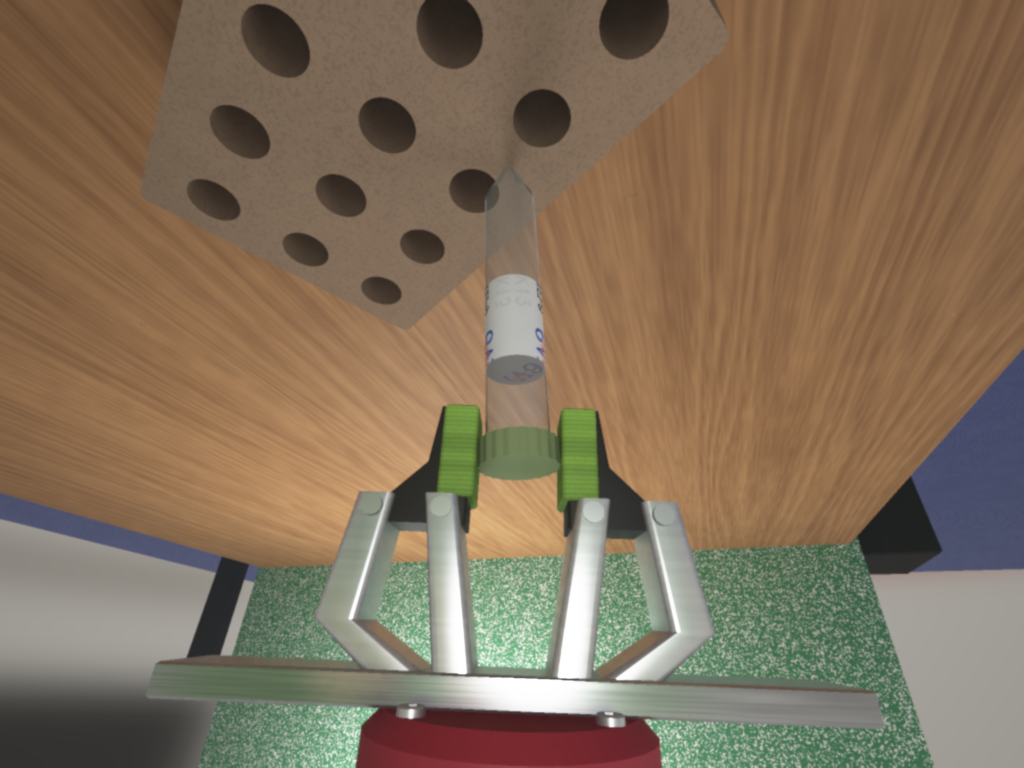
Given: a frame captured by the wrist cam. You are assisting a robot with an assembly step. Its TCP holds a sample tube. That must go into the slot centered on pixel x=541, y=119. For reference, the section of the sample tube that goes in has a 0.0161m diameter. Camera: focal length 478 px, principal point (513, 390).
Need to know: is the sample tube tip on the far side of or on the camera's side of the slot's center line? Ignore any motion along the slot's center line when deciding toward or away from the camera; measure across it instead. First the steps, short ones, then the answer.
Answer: Tip at (508, 171), slot at (541, 119)
Gap along the axis ≈ 1.7 mm
Pushed straight in, it lands at (508, 168)
Its miss has a component of 50.5 px away from the camera
Scale that way ≈ 2.94 px/mm
Offset = 50.5 / 2.94 = 17.2 mm
=> far side
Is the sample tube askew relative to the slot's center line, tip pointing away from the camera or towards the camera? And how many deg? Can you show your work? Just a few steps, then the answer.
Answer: If it were straight, the sample tube would be seen about 34° from end-on
It's seen about 38° from end-on
Its back end leans 38 - 34 = 4° away from the camera, so its tip points towards the camera
=> 4 degrees towards
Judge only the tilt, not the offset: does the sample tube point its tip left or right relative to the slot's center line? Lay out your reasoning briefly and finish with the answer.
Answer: Tip at (508, 171)
50 mm back along its center line: (512, 287)
If it were straight, that would be at (500, 277)
The difference has a component of 12.0 px right
At about 3.45 px/mm, that's 12.0 / 3.45 = 3.5 mm
Its back end leans asin(3.5 / 50) = 4° that way, so its tip points left
=> left
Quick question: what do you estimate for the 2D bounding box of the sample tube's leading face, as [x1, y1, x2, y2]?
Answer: [502, 166, 514, 176]
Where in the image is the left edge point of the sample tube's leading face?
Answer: (502, 171)
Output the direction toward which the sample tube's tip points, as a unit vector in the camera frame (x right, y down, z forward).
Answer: [-0.03, -0.89, 0.46]
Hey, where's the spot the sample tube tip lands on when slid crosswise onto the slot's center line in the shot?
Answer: (541, 122)
